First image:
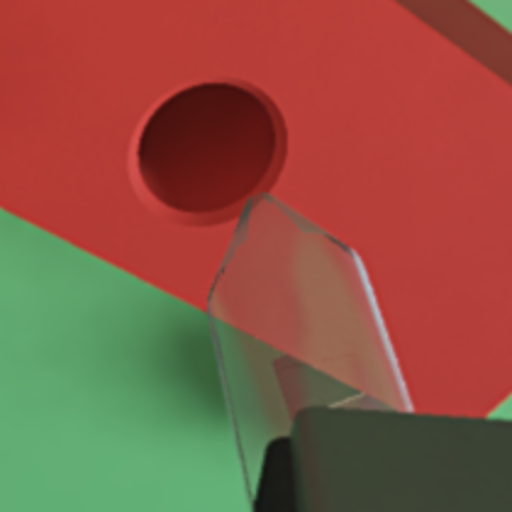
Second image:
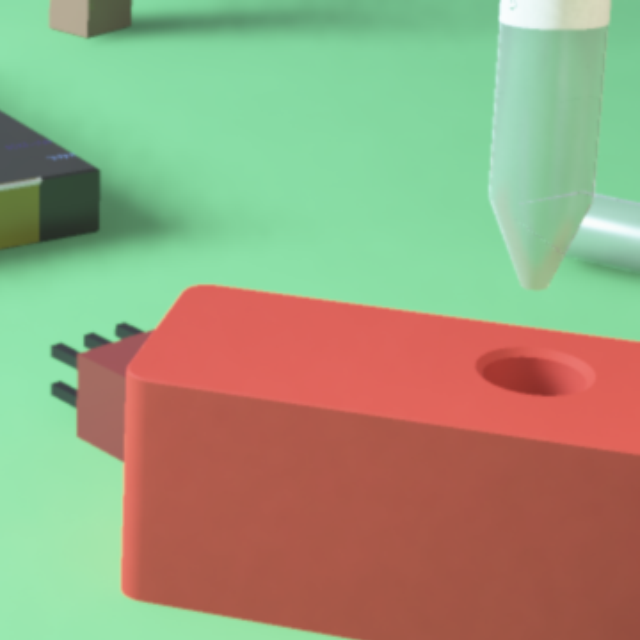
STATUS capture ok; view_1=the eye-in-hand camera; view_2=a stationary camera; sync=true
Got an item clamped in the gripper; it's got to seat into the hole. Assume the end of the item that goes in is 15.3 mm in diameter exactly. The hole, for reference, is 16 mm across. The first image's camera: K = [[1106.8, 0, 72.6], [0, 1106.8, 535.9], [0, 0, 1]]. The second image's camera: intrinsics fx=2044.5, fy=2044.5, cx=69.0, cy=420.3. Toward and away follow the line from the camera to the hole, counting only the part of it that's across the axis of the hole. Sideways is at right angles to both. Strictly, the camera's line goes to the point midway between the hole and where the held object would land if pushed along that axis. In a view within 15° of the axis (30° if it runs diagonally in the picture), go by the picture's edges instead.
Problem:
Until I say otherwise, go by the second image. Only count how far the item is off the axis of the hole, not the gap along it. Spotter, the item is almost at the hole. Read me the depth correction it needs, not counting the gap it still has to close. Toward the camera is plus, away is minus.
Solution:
-3.2 mm
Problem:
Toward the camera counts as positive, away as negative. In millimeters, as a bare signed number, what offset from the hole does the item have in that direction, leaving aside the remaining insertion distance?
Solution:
3.2
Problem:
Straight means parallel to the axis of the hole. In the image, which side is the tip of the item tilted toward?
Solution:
Right
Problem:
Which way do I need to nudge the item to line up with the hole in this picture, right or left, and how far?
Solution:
Right, 1.7 mm
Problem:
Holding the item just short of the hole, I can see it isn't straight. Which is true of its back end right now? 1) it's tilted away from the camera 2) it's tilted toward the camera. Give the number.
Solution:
1
